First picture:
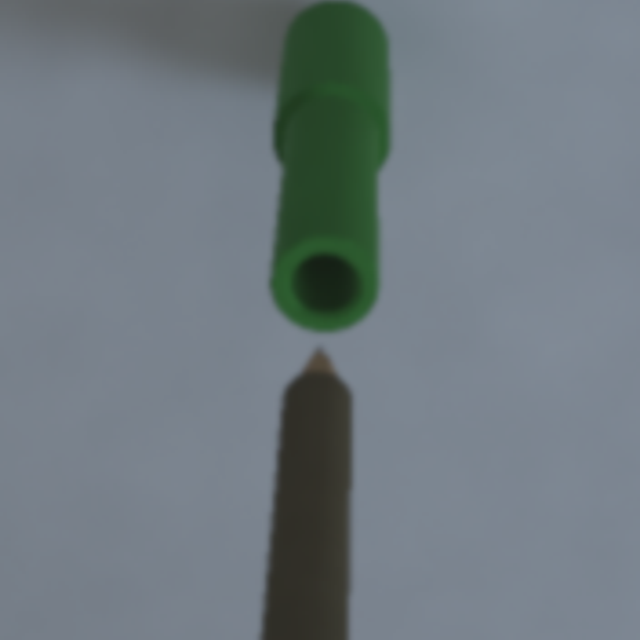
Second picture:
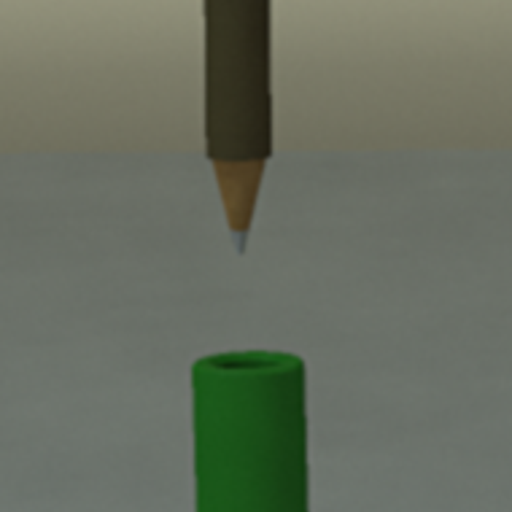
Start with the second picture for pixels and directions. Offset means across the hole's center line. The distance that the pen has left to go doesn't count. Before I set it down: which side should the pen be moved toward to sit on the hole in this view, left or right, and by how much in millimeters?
Right, 0.6 millimeters

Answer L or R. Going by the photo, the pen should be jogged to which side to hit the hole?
R

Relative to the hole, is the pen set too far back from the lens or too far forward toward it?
Too far back from the lens, 0.8 mm.

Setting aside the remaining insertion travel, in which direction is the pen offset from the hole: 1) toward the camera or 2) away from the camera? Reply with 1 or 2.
2
